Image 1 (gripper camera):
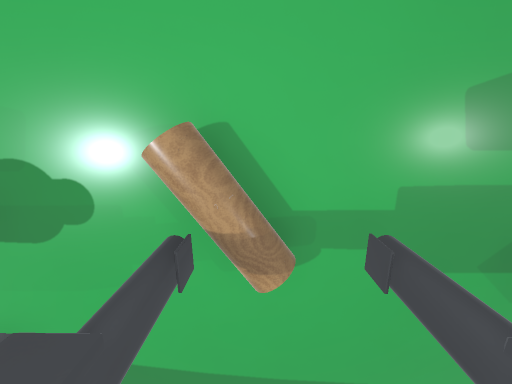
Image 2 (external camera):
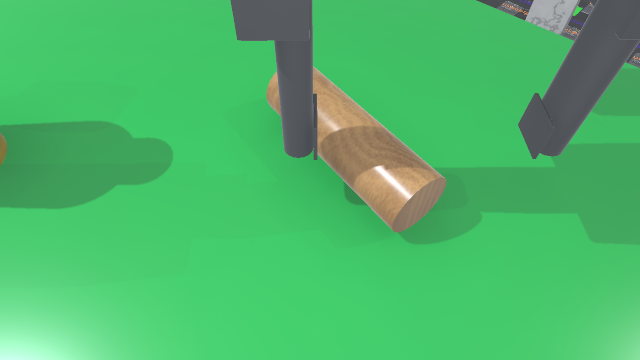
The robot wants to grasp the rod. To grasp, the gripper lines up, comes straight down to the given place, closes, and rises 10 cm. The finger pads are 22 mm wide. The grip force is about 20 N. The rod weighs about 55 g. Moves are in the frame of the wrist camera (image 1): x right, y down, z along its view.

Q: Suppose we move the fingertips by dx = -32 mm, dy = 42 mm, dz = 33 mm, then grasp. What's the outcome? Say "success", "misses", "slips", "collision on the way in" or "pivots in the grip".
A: misses
